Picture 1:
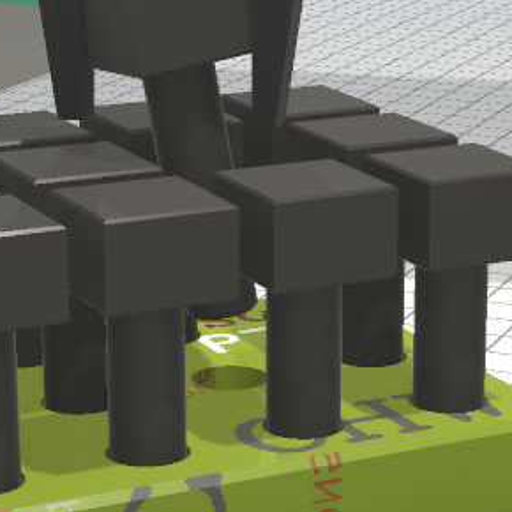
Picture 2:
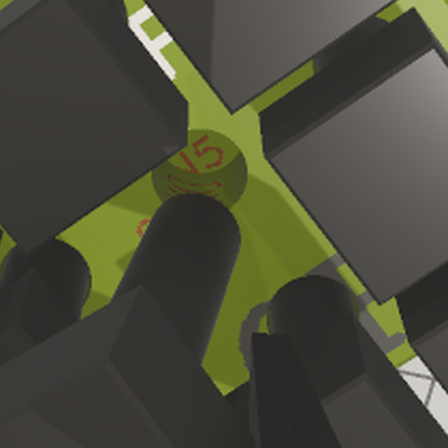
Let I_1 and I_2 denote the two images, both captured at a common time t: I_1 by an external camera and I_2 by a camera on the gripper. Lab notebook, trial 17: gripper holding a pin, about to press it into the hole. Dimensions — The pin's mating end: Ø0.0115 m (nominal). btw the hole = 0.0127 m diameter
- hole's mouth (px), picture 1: (229, 377)
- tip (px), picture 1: (223, 310)
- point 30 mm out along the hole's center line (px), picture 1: (228, 198)
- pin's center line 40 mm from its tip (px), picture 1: (176, 63)
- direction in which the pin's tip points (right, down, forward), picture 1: [0.15, 0.93, 0.32]
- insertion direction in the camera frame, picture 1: [-0.02, 0.94, 0.34]
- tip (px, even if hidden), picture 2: (195, 234)
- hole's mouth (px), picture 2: (199, 174)
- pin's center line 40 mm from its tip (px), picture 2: (120, 414)
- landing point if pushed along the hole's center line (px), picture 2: (196, 194)
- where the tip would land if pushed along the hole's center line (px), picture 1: (224, 383)

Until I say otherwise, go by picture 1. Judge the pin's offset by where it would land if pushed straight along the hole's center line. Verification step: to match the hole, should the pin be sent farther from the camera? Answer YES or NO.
YES

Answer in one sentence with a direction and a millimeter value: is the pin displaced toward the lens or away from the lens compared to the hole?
It is displaced 2.8 mm toward the lens.

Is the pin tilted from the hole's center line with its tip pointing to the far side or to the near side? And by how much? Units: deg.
near side, 1°

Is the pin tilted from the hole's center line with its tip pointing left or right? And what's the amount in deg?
right, 10°

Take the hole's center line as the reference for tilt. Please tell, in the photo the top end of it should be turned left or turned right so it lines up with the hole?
right

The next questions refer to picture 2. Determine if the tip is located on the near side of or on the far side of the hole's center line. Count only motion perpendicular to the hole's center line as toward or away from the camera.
far side

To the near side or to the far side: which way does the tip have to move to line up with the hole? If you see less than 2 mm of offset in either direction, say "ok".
near side
